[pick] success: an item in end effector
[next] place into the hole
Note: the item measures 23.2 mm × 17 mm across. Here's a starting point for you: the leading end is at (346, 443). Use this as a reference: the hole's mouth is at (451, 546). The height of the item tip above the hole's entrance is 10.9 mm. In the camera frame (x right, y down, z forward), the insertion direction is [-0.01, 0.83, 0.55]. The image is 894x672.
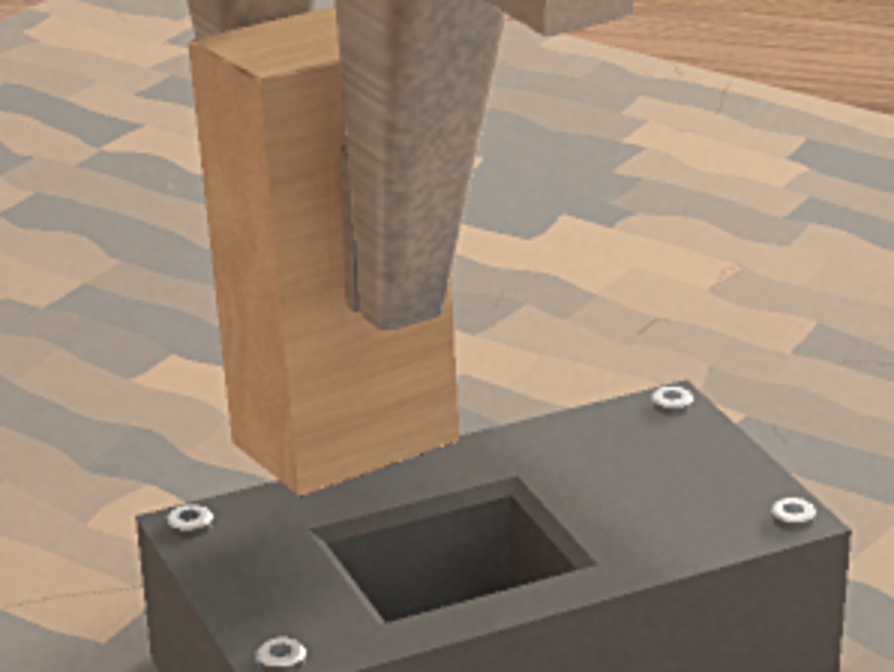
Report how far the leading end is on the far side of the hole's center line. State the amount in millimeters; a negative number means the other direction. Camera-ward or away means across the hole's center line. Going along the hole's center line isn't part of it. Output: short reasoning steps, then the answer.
Leading end at (346, 443), hole at (451, 546)
Gap along the axis ≈ 10.9 mm
Pushed straight in, it lands at (349, 516)
Its miss has a component of 34.6 px to the far side
Scale that way ≈ 4.28 px/mm
Offset = 34.6 / 4.28 = 8.1 mm
Answer: +8.1
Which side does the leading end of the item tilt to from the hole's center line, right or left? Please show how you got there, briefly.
Leading end at (346, 443)
50 mm back along its center line: (314, 63)
If it were straight, that would be at (326, 70)
The difference has a component of 11.9 px left
At about 8.74 px/mm, that's 11.9 / 8.74 = 1.4 mm
Its upper end leans asin(1.4 / 50) = 2° that way, so its leading end points right
Answer: Right
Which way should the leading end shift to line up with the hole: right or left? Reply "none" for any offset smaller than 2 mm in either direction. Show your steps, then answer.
Leading end at (346, 443), hole at (451, 546)
Gap along the axis ≈ 10.9 mm
Pushed straight in, it lands at (349, 516)
Its miss has a component of 100.7 px left
Scale that way ≈ 7.86 px/mm
Offset = 100.7 / 7.86 = 12.8 mm
Answer: Right
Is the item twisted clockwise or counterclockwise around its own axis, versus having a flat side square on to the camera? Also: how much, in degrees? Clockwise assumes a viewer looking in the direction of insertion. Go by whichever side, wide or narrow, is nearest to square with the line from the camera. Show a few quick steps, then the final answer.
Across its leading end, its midline runs from (265, 471) to (423, 417)
Square to the camera, that would run from (253, 450) to (437, 436)
So it's rolled about 29° counterclockwise
Answer: Counterclockwise, 29°
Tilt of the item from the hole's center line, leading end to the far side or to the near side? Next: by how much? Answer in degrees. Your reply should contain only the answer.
Near side, 3°
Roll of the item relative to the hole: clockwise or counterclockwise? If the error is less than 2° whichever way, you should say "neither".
Counterclockwise
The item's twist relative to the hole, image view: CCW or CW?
CCW
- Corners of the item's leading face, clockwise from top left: (232, 445), (388, 393), (459, 442), (299, 498)
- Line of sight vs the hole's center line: 56°
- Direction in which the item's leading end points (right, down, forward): [0.02, 0.86, 0.52]
